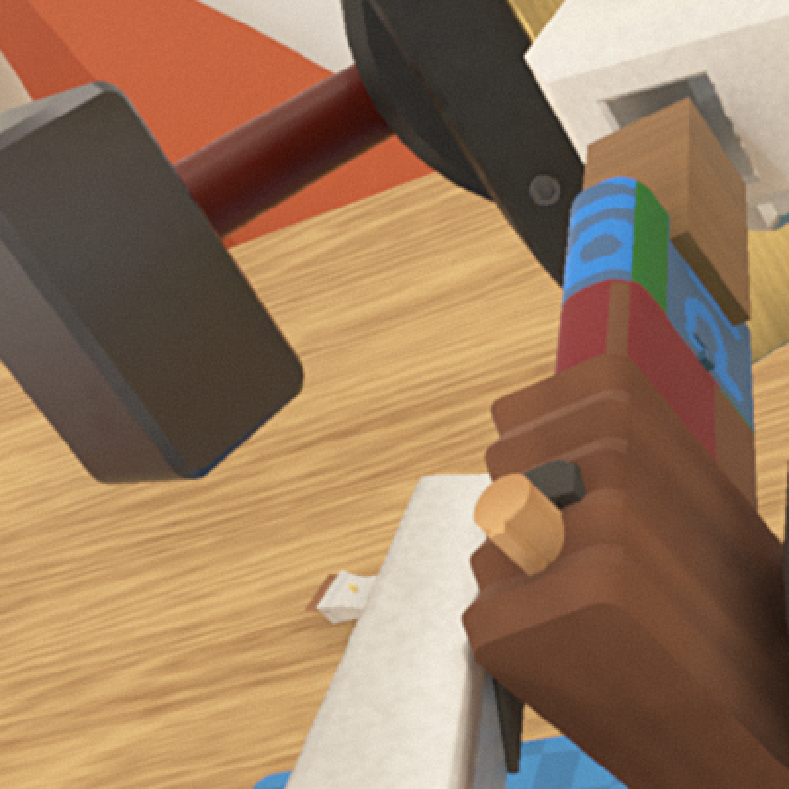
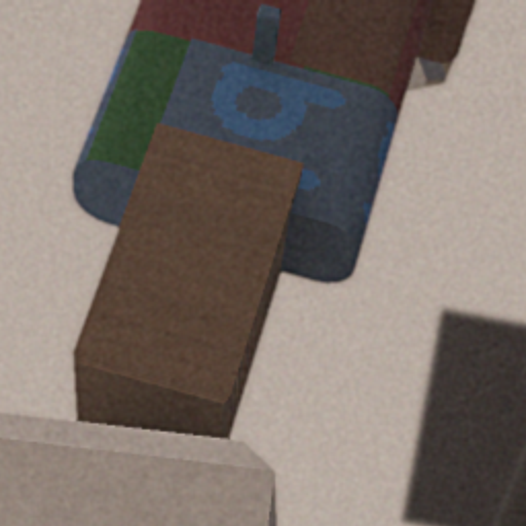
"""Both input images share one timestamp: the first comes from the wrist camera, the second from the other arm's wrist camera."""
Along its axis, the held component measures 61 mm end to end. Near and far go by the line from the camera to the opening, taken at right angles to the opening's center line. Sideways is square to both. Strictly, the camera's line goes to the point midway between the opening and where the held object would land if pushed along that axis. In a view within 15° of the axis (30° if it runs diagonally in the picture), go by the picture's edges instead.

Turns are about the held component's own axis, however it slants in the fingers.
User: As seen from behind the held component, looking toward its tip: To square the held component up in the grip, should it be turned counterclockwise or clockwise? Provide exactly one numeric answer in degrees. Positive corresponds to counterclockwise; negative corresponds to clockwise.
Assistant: -30

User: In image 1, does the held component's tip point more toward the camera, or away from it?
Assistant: Away

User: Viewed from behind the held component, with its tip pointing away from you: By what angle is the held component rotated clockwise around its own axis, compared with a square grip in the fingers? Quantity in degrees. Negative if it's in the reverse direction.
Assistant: -30
